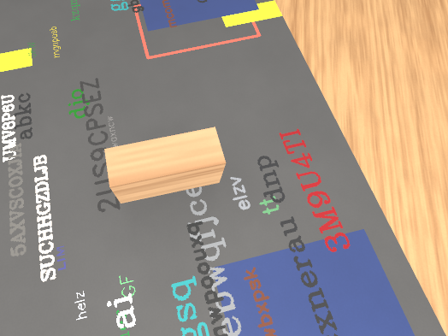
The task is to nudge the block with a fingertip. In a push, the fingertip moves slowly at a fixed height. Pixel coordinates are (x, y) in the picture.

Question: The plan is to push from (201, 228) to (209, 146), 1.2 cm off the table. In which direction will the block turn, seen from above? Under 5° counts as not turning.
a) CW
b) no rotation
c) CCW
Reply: c
